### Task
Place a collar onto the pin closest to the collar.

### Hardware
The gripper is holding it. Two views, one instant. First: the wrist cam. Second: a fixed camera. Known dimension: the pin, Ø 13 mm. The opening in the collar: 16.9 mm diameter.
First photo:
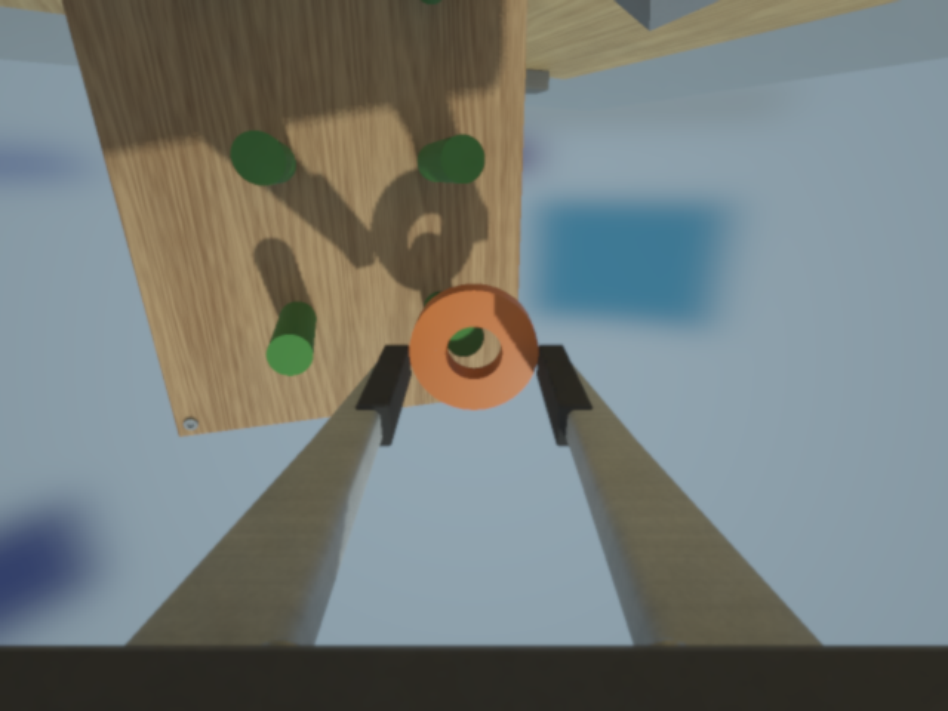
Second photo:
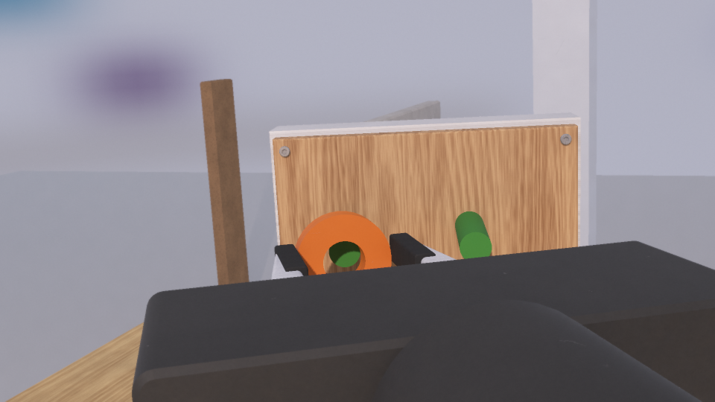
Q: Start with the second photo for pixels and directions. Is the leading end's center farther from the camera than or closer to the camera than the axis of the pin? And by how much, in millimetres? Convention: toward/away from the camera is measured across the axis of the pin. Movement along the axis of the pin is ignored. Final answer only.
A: Farther, 0.9 mm

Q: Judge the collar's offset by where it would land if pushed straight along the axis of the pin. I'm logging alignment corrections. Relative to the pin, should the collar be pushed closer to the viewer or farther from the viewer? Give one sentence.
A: It should be pushed closer to the viewer.

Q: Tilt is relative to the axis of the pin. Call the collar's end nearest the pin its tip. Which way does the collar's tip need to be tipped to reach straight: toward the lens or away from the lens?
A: Toward the lens, by 7°.

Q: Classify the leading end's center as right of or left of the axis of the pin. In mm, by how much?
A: Left, 0.8 mm

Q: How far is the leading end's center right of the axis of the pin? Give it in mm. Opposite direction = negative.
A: -0.8

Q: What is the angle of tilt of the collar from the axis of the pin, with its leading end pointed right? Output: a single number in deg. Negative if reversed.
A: -14

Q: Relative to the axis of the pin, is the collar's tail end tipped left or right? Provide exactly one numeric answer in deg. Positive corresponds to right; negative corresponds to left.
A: 14
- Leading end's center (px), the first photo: (474, 343)
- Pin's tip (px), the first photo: (465, 338)
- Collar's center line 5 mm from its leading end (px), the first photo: (474, 349)
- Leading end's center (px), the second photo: (340, 257)
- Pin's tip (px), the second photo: (344, 252)
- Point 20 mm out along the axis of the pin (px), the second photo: (339, 265)
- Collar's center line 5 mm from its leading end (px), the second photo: (342, 260)
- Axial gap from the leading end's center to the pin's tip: 6.2 mm
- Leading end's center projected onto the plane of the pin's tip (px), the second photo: (341, 253)
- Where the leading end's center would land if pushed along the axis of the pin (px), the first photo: (468, 336)
